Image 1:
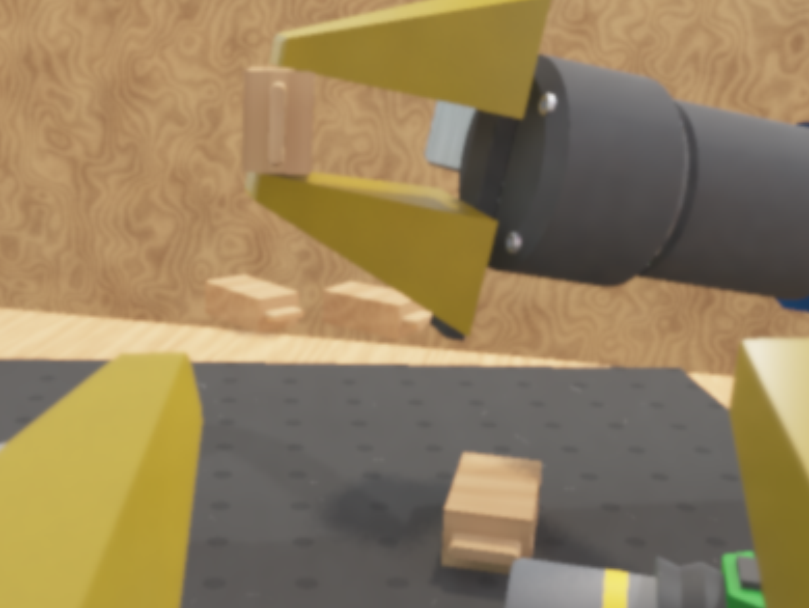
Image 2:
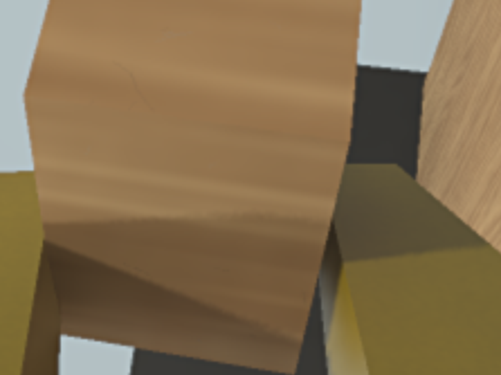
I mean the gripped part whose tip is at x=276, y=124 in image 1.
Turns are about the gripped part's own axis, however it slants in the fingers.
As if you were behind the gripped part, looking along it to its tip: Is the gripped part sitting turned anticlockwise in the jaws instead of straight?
No
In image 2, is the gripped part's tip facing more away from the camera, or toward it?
Away
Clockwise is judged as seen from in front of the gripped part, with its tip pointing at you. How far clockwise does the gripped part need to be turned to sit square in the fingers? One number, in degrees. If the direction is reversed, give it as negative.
+10
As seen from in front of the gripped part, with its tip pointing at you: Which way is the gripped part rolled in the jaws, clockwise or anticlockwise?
Anticlockwise
